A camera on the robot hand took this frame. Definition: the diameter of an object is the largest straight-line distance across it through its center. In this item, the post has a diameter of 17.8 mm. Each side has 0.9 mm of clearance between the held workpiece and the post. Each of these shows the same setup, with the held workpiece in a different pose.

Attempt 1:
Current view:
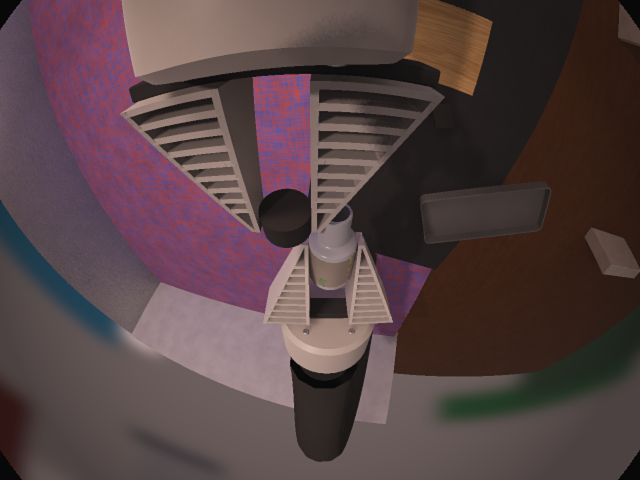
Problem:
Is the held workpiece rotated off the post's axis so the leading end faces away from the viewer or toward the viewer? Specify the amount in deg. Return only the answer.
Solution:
away, 9°
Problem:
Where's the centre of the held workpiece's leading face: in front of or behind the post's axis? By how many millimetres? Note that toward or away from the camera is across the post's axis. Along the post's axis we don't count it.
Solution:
in front, 12.0 mm
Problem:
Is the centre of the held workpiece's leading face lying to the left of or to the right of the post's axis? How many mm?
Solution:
left, 23.6 mm
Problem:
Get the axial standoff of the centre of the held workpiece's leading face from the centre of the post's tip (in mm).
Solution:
1.9 mm

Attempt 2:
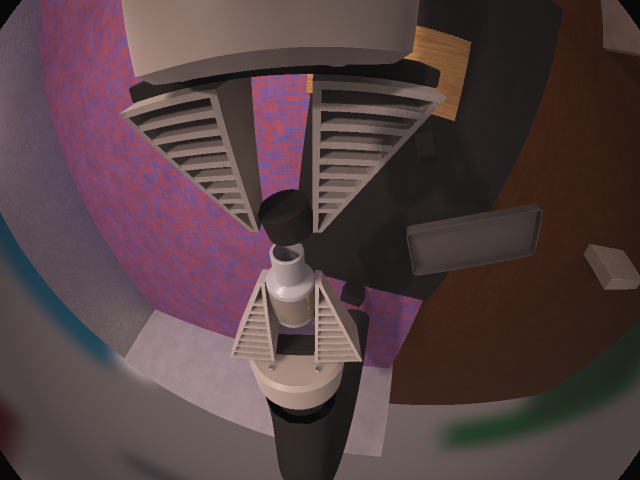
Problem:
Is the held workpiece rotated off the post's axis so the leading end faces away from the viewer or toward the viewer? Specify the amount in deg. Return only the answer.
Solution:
away, 1°
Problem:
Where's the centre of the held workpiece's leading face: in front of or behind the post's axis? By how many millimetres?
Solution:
behind, 0.7 mm
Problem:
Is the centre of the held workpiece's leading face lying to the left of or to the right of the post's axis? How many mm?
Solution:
right, 3.3 mm
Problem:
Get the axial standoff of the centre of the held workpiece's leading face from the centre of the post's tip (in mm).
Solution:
14.3 mm

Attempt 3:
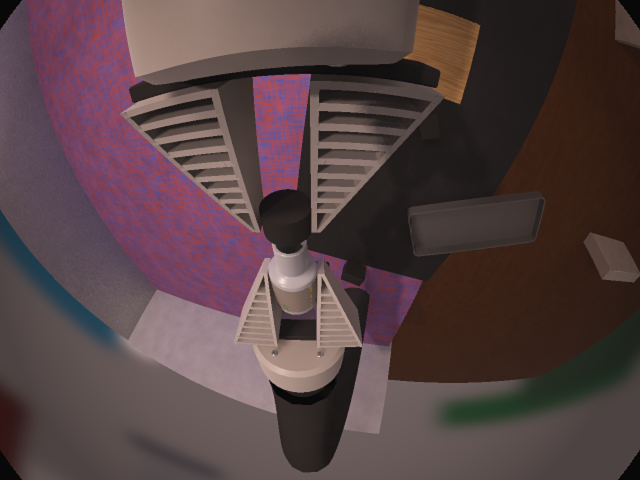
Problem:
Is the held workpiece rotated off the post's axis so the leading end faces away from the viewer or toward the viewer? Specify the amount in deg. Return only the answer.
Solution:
0°
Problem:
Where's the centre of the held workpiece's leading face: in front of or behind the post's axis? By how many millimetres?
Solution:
0.0 mm
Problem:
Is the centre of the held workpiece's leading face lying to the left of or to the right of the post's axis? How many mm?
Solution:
0.0 mm
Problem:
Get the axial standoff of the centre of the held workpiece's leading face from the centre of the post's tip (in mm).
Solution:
10.5 mm

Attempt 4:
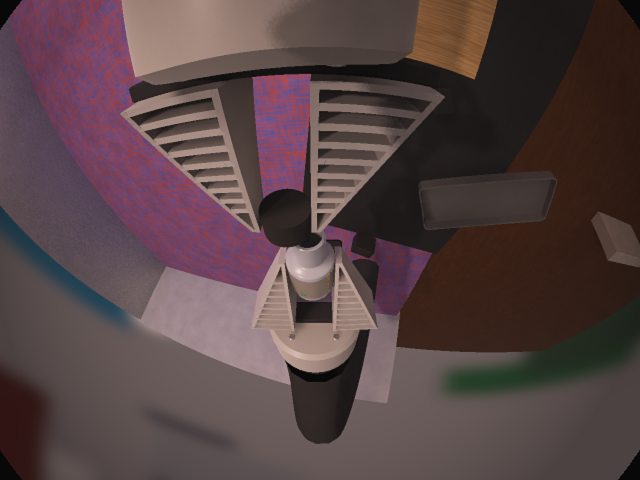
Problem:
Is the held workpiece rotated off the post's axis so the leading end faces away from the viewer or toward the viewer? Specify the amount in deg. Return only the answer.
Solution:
toward, 2°
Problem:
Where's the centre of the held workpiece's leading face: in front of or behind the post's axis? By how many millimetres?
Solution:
behind, 1.8 mm
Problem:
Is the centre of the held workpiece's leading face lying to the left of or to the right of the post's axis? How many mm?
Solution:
left, 8.7 mm
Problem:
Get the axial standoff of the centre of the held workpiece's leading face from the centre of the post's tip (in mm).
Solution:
6.6 mm

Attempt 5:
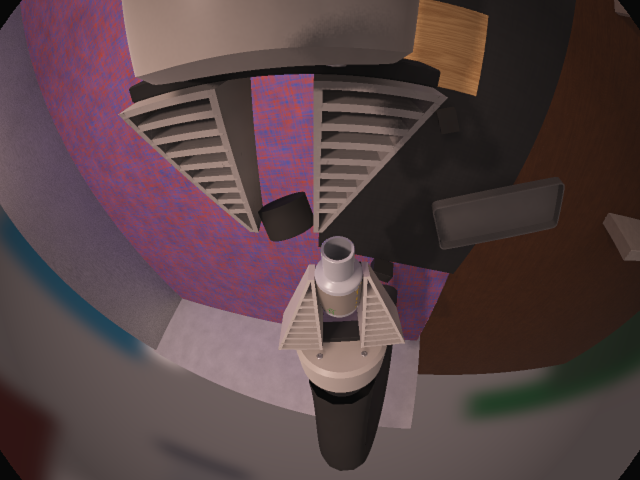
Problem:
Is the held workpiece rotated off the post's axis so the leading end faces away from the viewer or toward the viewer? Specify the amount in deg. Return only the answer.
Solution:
toward, 28°
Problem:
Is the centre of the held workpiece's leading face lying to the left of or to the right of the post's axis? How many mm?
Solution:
left, 20.3 mm
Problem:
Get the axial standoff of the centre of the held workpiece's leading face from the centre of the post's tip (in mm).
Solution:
17.6 mm

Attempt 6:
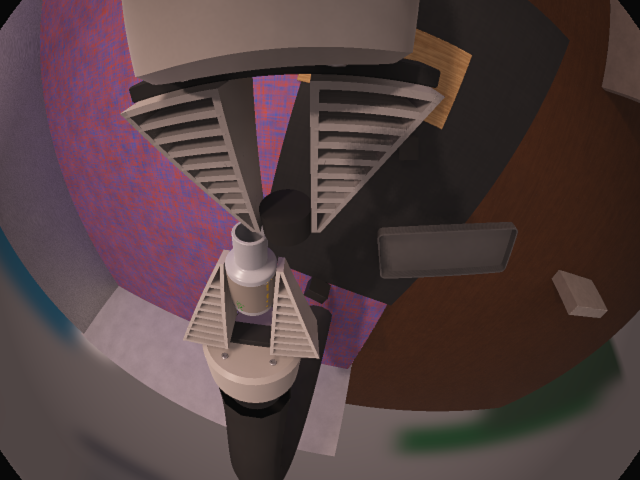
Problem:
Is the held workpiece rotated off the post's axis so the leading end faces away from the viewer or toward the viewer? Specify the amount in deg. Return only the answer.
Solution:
away, 4°
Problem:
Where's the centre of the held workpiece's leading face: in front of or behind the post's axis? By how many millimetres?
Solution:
behind, 0.3 mm
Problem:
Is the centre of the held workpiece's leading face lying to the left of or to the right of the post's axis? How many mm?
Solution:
right, 17.9 mm
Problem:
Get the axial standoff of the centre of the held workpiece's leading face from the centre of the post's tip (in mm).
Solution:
3.1 mm
